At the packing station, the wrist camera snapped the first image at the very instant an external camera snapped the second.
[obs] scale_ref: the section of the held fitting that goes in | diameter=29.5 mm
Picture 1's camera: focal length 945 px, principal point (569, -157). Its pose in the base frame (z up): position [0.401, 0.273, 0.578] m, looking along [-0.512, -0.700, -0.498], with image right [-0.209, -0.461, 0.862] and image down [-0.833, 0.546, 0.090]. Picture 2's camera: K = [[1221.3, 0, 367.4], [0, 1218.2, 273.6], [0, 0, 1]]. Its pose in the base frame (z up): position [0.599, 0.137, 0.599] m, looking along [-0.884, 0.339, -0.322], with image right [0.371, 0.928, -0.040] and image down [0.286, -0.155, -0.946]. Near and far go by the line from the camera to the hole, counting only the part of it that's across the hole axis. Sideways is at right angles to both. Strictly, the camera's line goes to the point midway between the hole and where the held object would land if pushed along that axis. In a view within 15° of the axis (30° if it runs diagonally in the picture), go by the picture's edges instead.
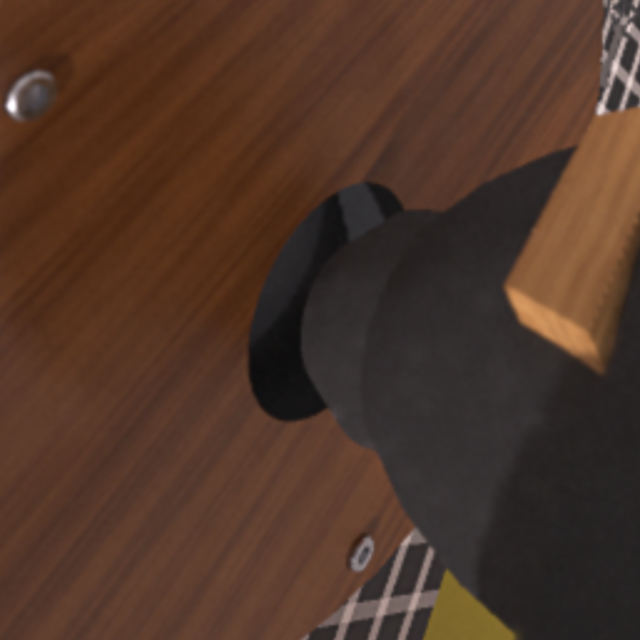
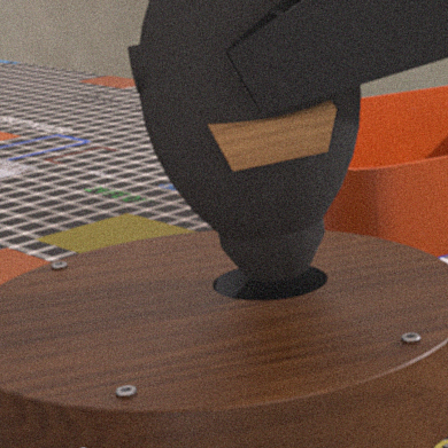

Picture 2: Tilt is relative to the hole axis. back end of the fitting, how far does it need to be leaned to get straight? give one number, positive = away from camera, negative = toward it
+10°
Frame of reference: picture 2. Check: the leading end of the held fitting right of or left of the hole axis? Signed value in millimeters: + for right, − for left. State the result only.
+2.1
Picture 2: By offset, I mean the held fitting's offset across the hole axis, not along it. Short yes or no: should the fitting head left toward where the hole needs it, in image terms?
Yes
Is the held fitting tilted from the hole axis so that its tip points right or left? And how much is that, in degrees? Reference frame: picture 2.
Right, 4°
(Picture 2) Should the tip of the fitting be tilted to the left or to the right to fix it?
The tip should be tilted to the left.
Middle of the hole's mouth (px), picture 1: (337, 297)
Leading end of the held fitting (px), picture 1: (352, 314)
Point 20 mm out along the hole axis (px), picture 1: (446, 346)
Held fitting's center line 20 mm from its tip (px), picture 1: (468, 335)
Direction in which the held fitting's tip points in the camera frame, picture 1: [-0.87, 0.10, 0.49]
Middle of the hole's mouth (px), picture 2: (270, 281)
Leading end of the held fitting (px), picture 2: (276, 264)
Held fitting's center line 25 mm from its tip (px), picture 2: (265, 184)
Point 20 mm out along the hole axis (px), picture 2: (265, 213)
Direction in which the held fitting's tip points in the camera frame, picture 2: [0.09, 0.87, 0.49]
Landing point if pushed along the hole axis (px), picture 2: (277, 281)
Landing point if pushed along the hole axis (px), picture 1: (325, 302)
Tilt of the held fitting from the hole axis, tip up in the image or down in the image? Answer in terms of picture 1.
Down
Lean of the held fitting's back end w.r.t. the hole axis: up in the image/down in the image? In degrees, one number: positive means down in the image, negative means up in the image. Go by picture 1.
-9
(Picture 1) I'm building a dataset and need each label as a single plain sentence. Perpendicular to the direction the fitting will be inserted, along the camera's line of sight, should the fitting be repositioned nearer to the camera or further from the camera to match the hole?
It should be repositioned further from the camera.
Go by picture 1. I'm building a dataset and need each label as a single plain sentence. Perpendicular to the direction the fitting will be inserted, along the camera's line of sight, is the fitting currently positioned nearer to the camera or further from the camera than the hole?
It is positioned nearer to the camera.
